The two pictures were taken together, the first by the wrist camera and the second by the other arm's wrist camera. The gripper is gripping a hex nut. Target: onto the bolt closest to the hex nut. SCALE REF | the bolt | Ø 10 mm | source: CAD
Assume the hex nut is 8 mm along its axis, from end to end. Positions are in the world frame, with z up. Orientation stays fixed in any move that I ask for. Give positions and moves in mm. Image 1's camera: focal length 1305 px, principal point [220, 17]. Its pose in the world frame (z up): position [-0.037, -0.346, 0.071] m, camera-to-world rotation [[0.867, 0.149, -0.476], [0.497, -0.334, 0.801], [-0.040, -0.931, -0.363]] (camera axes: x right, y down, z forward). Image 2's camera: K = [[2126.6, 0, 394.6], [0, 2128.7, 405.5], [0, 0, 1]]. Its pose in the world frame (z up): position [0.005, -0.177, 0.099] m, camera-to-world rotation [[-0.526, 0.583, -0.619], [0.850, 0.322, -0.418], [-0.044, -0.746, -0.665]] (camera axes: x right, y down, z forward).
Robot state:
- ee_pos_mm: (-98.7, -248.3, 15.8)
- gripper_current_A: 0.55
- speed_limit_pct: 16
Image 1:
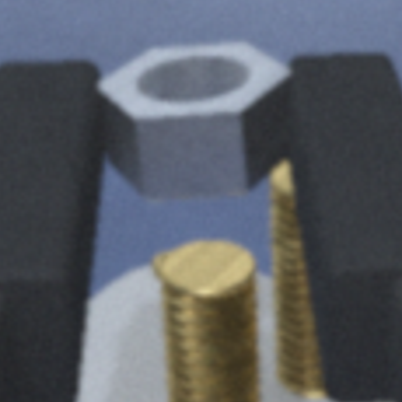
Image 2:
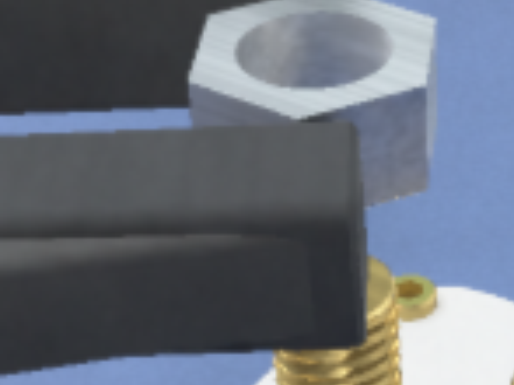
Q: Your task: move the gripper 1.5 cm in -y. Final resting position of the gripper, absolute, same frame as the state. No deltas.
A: (-98.7, -263.3, 15.8)
